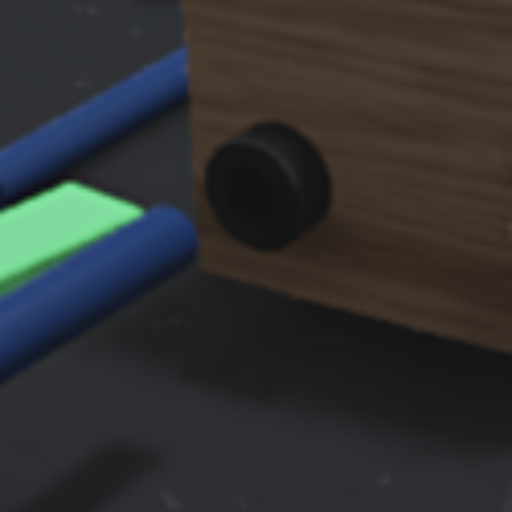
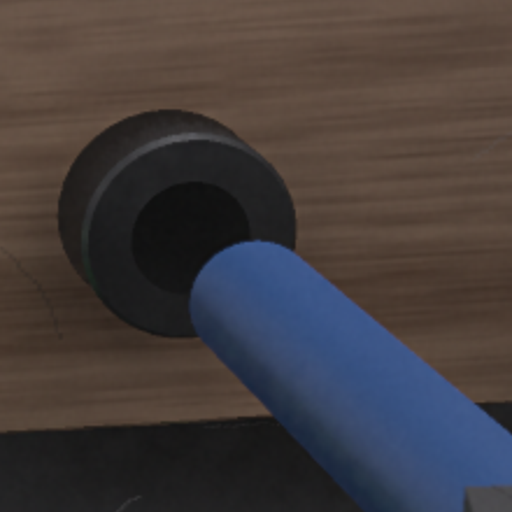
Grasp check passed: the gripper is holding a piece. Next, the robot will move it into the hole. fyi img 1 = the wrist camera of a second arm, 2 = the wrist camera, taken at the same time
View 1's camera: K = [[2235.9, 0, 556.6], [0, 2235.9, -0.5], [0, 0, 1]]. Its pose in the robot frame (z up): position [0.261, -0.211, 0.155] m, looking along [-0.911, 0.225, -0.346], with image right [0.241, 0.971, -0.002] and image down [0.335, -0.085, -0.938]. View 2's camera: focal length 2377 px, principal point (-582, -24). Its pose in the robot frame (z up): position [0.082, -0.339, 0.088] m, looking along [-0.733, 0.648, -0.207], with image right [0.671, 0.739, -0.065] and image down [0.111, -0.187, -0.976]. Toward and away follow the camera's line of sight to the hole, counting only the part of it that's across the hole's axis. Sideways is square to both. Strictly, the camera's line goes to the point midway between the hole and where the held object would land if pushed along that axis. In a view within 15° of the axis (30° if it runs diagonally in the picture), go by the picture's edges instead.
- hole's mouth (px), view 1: (251, 196)
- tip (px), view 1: (170, 237)
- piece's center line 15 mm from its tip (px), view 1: (93, 284)
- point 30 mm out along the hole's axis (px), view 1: (105, 291)
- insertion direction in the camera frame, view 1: [0.47, -0.31, 0.83]
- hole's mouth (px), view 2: (190, 238)
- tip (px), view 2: (253, 302)
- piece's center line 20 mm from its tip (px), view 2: (368, 410)
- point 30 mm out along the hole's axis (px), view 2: (344, 390)
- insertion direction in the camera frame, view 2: [0.00, -0.21, 0.98]
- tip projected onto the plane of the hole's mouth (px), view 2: (179, 228)
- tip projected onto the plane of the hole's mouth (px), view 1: (246, 189)

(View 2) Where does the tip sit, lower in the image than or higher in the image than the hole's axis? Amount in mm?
1 mm higher

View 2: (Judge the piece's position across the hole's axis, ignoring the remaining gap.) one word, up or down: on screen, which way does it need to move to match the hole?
down

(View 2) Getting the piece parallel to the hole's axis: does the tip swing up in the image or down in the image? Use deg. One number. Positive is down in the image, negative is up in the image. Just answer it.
-1

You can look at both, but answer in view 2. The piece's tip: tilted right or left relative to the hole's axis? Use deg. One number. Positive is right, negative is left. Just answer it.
0

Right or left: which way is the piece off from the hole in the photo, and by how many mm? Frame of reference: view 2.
Left, 1 mm

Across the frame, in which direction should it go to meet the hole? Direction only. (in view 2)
right

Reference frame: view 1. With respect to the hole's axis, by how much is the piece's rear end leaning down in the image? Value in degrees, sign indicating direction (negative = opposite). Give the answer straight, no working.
-1
